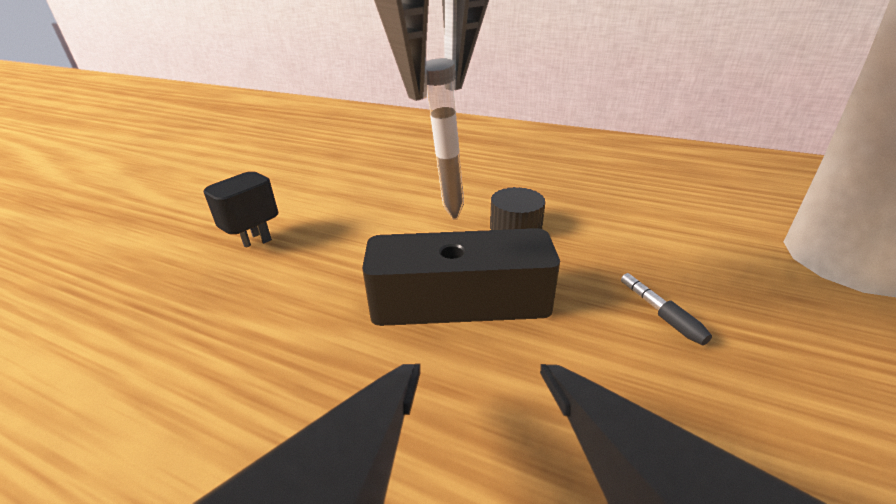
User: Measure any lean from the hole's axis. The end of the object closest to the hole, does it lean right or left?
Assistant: It leans right.
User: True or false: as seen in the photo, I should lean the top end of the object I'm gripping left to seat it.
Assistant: False
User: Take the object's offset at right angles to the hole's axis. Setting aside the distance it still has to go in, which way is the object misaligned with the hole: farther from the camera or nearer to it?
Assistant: Nearer
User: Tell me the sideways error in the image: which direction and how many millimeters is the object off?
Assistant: Right, 1.8 mm
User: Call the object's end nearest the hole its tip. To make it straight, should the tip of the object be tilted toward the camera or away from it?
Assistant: The tip should be tilted 8° toward the camera.
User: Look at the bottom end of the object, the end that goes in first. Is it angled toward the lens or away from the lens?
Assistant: away
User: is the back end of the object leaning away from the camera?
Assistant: no
